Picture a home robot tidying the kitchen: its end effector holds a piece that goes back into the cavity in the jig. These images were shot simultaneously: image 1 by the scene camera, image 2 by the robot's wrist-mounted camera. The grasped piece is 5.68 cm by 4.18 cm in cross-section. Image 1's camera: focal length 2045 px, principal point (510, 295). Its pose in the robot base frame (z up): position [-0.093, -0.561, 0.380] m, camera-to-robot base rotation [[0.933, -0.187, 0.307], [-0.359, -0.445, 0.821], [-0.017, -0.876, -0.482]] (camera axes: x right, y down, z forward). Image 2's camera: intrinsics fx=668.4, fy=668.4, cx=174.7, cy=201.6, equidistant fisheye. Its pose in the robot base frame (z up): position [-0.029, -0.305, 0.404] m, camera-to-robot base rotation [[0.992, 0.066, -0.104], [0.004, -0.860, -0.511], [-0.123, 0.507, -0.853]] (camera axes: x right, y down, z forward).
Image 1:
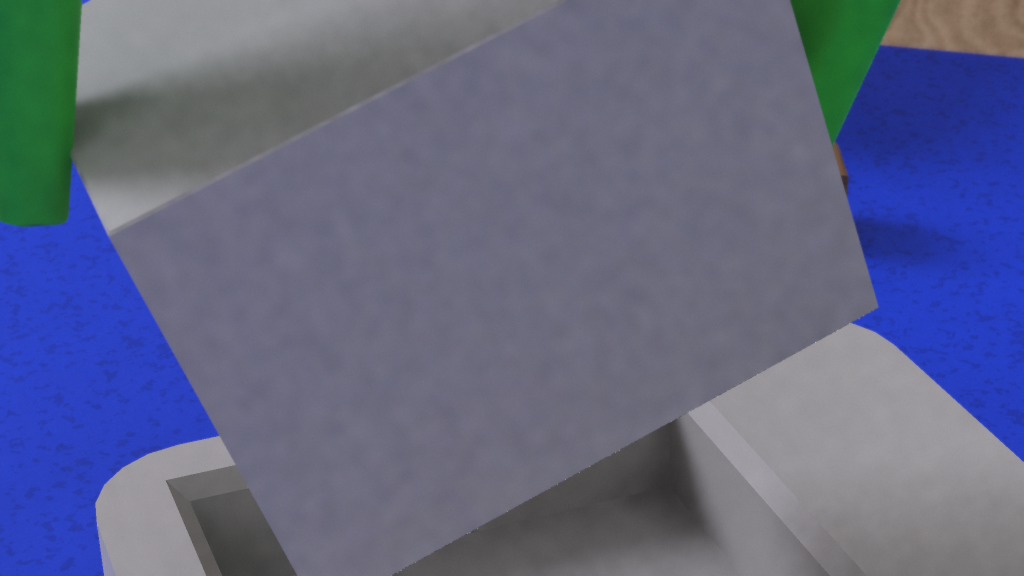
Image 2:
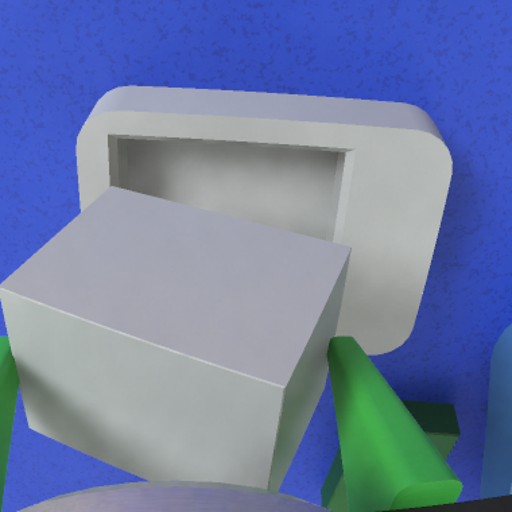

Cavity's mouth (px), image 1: (506, 532)
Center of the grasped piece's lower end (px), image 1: (518, 347)
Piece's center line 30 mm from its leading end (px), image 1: (410, 94)
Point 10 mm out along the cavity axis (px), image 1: (504, 451)
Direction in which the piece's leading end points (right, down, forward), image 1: [0.32, 0.76, 0.57]
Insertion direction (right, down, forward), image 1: [0.02, 0.88, 0.48]
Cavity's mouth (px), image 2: (227, 221)
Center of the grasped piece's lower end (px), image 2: (221, 289)
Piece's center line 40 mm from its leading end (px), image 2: (139, 405)
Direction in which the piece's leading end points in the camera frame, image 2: [0.44, -0.47, 0.76]
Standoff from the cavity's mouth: 24.2 mm
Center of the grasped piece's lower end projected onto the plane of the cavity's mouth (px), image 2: (227, 233)
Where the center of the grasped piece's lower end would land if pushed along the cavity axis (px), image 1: (522, 551)
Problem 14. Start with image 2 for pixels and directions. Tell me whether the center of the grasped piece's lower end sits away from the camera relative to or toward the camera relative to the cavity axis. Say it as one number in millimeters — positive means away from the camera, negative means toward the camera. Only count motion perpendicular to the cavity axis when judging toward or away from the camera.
3.7
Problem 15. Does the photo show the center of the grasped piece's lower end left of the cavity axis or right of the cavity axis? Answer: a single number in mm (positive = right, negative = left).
0.5
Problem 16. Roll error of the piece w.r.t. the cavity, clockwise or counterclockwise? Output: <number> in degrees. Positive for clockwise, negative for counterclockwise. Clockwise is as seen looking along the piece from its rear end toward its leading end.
0
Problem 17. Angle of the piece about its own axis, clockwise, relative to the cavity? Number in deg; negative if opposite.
0
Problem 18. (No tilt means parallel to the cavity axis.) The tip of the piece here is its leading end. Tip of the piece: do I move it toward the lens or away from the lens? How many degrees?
Away from the lens, 2°
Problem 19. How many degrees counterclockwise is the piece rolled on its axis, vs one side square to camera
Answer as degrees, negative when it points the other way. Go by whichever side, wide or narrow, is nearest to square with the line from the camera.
25
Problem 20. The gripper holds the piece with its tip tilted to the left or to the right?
The tip is tilted to the right.
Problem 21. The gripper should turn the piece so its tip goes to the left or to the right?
So the tip goes to the left.
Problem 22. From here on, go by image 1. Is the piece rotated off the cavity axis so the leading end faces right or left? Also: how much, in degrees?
Right, 18°
